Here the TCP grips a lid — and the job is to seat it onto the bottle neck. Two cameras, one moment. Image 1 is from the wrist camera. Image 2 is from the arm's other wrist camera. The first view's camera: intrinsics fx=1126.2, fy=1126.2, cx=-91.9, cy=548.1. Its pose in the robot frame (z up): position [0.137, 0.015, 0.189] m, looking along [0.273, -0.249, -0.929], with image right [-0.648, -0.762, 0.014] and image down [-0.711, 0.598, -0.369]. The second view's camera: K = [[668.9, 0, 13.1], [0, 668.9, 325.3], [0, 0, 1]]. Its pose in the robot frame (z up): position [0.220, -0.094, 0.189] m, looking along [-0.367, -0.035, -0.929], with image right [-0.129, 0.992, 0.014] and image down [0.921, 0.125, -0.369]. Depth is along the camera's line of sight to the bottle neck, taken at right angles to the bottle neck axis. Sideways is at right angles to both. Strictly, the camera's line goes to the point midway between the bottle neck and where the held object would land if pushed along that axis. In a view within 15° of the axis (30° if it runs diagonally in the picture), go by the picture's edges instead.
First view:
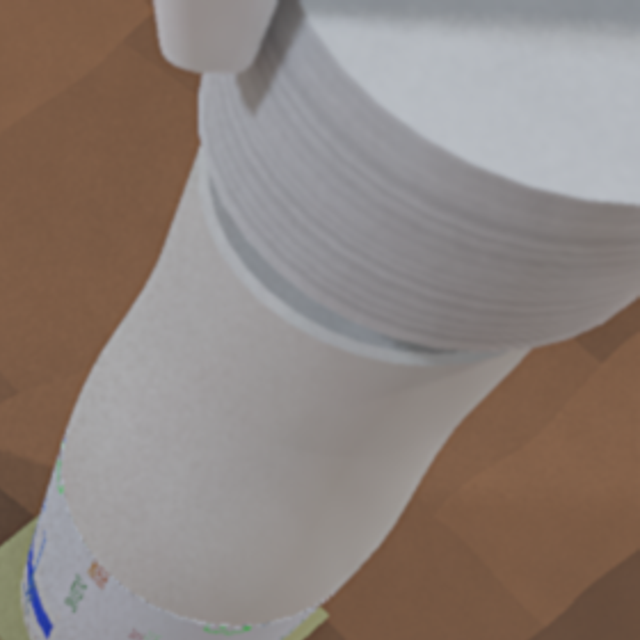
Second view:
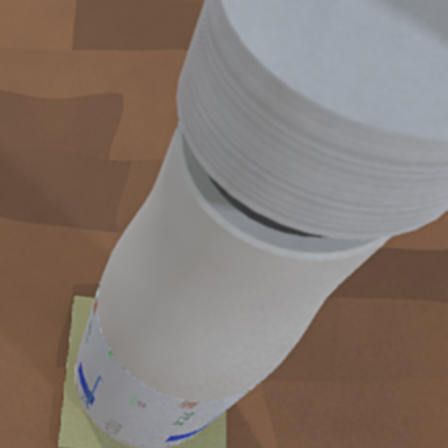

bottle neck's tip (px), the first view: (400, 187)
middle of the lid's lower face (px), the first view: (437, 138)
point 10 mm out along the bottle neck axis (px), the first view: (454, 101)
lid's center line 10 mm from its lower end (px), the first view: (505, 45)
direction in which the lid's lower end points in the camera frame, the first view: [-0.05, 0.33, 0.94]
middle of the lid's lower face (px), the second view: (323, 114)
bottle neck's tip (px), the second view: (299, 149)
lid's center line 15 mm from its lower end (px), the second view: (383, 19)
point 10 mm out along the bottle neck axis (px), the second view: (331, 100)
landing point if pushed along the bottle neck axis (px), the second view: (302, 146)
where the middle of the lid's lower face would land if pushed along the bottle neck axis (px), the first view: (401, 194)

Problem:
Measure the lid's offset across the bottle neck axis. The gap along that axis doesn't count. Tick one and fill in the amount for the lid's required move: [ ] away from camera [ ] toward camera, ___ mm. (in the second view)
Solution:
Toward camera, 0.7 mm

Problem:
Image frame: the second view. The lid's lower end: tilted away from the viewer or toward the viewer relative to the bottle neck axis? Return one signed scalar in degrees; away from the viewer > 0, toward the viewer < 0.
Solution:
-3.0

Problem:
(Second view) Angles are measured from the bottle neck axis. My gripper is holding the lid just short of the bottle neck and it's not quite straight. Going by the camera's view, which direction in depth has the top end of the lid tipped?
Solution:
Away from the camera
